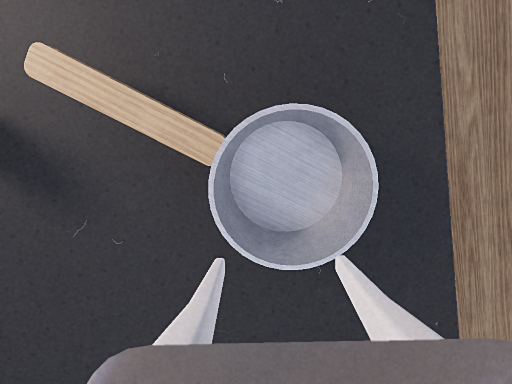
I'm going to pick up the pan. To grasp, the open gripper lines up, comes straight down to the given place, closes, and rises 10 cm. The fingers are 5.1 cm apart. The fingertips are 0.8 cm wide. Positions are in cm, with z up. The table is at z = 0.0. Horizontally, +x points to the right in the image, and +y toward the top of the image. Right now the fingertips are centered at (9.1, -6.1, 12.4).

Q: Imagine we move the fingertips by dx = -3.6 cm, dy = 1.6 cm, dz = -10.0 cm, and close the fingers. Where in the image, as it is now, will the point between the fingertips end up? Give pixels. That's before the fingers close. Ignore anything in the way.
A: (223, 186)

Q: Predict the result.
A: It's held firmly, and lifts cleanly.

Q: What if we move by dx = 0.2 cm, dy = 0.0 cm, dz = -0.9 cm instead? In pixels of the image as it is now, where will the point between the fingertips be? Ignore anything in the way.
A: (282, 256)

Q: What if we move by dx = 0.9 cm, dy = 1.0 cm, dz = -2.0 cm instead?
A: (295, 229)

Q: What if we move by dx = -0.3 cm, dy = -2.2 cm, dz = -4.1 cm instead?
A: (268, 268)

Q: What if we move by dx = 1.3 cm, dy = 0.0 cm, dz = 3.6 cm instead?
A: (325, 309)

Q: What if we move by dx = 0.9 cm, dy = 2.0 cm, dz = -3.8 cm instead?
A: (290, 201)

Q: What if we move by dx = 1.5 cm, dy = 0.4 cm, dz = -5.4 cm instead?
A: (296, 220)

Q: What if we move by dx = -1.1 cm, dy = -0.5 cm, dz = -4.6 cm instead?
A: (256, 238)
